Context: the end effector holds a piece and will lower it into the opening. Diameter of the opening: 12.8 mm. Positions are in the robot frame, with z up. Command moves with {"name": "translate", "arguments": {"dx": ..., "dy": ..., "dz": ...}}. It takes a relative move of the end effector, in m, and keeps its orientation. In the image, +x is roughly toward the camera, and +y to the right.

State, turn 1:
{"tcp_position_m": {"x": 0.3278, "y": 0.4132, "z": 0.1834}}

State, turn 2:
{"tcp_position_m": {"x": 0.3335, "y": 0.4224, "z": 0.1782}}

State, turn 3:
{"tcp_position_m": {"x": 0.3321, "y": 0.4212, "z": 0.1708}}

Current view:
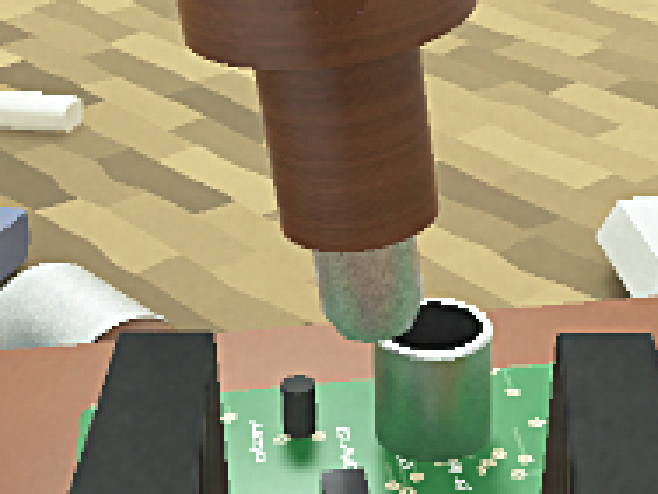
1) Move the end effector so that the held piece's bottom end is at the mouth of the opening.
{"name": "translate", "arguments": {"dx": -0.0067, "dy": 0.0076, "dz": -0.0048}}
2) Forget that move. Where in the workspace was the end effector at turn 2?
{"x": 0.3335, "y": 0.4224, "z": 0.1782}
